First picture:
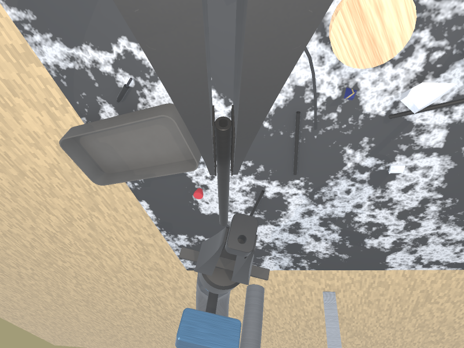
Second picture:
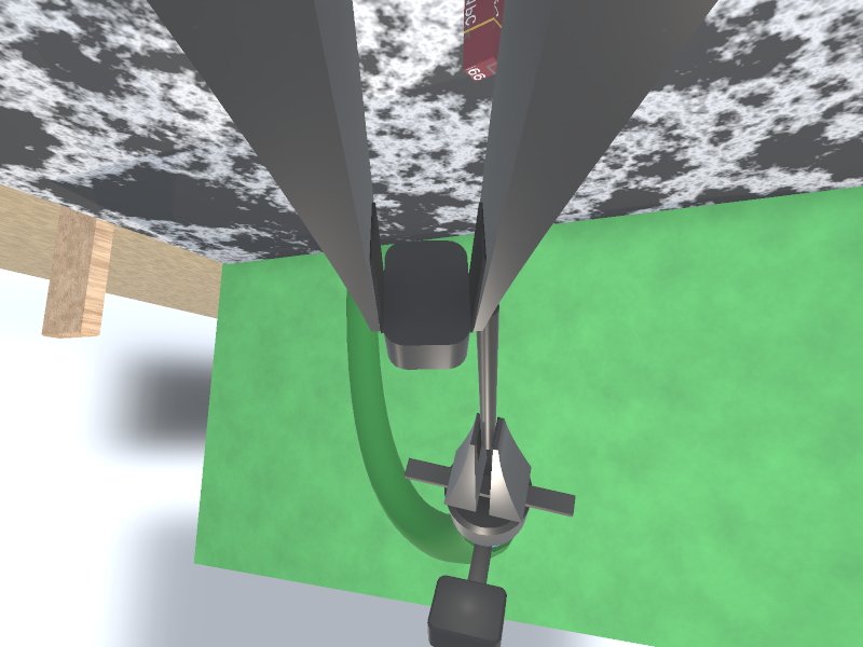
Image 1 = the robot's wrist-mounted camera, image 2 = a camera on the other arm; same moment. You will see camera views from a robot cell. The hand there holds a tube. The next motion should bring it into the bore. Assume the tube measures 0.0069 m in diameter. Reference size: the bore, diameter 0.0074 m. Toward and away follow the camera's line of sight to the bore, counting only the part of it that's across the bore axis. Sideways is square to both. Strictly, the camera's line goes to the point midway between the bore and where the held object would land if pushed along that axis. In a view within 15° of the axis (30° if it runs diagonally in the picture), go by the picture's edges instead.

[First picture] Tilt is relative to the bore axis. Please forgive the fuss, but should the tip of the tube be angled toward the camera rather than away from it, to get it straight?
Yes

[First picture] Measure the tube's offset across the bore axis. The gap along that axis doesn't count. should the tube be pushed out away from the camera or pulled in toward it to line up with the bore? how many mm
pulled in toward the camera, 7 mm

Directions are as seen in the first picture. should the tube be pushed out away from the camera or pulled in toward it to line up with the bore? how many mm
pulled in toward the camera, 7 mm

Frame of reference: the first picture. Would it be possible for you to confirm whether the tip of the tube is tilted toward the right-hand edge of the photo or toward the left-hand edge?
It is tilted toward the right-hand edge.

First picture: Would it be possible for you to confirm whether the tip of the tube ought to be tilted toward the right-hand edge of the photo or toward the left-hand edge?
It ought to be tilted toward the left-hand edge.
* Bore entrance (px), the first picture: (242, 239)
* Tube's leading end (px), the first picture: (223, 222)
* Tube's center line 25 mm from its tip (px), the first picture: (223, 211)
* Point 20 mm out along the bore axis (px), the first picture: (246, 232)
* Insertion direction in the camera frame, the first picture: [-0.13, 0.45, 0.88]
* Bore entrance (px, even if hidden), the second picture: (425, 338)
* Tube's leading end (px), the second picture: (487, 306)
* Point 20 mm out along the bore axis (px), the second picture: (426, 365)
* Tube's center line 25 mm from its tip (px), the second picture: (487, 345)
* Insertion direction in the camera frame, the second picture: [0.00, -0.45, -0.89]
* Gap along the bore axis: 0 mm
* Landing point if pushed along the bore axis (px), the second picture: (487, 305)
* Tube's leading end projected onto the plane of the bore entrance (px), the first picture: (223, 222)

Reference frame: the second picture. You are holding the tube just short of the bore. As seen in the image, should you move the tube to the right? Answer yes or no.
No

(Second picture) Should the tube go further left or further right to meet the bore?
left
